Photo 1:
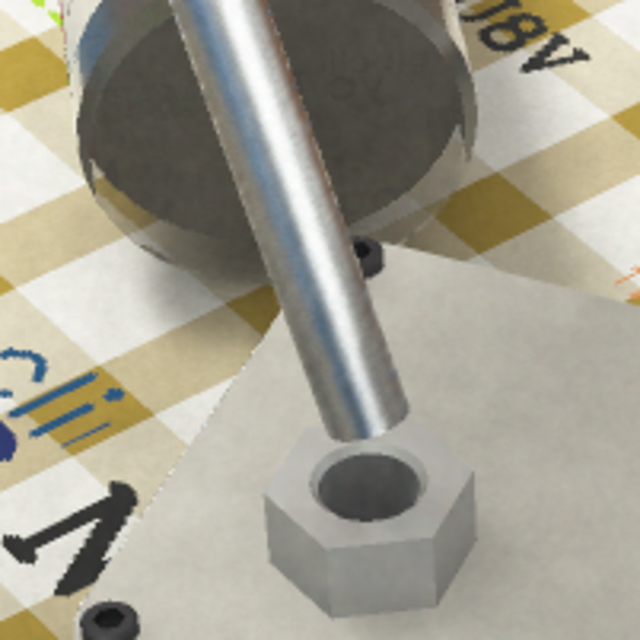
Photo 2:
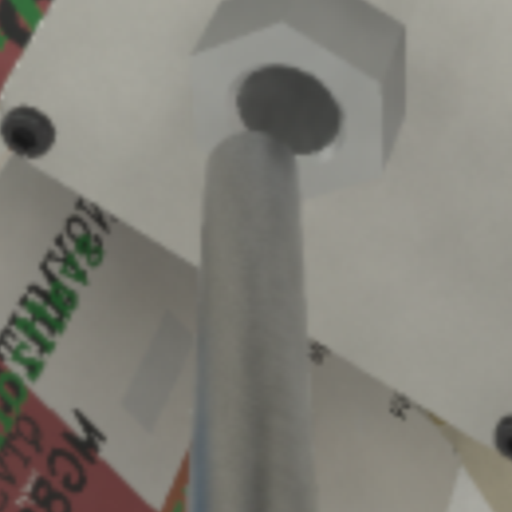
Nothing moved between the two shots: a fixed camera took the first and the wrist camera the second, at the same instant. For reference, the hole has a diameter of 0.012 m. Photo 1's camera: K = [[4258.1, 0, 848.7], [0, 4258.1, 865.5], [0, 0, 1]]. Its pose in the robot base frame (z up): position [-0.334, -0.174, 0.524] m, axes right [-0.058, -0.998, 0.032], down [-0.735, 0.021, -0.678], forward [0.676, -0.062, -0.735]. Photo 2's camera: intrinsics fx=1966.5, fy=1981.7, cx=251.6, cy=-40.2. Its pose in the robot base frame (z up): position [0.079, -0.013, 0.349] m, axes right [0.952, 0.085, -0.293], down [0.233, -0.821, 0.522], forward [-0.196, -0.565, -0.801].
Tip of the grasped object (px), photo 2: (252, 175)
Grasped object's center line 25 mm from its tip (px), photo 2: (252, 289)
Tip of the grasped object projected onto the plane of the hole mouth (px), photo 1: (372, 485)

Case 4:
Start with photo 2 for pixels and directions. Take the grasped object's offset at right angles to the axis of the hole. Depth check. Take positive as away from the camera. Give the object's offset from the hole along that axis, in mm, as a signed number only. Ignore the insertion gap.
+1

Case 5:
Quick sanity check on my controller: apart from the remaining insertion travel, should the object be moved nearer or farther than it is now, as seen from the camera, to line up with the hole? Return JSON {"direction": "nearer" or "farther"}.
{"direction": "nearer"}
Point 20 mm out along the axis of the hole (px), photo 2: (231, 231)
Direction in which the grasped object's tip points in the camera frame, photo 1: [0.25, 0.81, 0.52]

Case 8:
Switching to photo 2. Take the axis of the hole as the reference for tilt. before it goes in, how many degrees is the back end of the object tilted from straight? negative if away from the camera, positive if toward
+19°

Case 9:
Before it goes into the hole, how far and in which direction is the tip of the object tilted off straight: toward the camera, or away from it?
19° away from the camera
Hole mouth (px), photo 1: (368, 481)

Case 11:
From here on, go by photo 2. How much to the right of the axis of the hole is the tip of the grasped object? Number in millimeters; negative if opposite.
-1
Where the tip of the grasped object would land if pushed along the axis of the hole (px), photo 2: (279, 118)
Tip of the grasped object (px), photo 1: (368, 419)
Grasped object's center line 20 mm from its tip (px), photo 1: (313, 267)
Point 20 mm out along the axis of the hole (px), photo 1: (359, 351)
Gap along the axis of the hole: 10 mm

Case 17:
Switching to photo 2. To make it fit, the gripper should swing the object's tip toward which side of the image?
Right

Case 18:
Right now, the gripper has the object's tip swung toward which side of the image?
Left
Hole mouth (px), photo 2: (285, 116)
